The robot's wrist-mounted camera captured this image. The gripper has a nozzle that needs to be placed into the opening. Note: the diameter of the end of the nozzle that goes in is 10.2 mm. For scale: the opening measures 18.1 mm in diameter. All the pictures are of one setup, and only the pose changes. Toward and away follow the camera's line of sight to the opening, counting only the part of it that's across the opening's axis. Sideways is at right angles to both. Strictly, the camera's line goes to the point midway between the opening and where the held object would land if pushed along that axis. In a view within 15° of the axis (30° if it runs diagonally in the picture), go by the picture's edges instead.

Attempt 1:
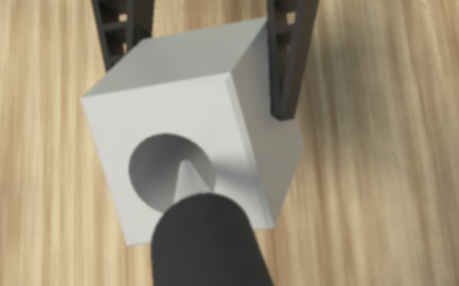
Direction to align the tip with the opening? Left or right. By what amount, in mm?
1 mm left
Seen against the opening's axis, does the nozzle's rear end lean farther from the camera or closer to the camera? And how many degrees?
22° closer
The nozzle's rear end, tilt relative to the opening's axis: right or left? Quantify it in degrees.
15° right

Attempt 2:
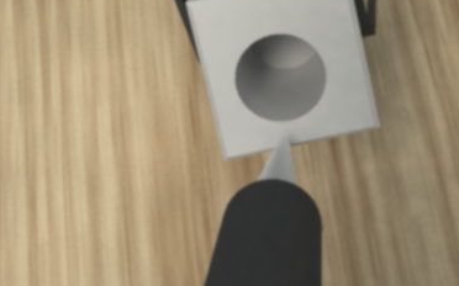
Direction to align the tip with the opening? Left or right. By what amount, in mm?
2 mm left
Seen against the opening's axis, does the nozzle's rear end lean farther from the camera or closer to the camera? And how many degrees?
2° closer
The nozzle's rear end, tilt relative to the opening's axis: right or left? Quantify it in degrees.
2° left
